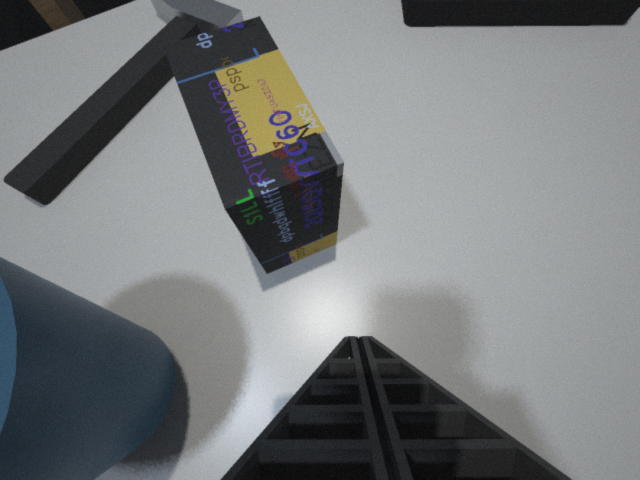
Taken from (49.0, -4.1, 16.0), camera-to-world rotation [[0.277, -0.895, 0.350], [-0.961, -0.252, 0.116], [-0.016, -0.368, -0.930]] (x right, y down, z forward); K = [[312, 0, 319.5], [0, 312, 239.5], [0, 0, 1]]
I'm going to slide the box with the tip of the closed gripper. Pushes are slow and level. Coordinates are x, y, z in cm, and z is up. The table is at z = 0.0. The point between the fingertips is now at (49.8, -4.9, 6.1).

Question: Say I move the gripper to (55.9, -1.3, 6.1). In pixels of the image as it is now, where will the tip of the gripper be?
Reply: (303, 156)

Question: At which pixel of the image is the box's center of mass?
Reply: (263, 161)

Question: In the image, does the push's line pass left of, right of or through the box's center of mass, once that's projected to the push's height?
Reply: Right of it

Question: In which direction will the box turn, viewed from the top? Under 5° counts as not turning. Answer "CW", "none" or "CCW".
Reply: CCW

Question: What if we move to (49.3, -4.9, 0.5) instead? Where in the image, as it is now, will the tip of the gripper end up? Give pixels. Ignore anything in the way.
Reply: (343, 363)

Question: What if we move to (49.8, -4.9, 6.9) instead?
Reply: (361, 344)

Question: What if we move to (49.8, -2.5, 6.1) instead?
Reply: (281, 322)

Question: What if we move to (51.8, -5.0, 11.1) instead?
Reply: (415, 215)

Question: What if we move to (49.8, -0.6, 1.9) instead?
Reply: (252, 321)

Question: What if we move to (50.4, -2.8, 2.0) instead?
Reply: (305, 321)
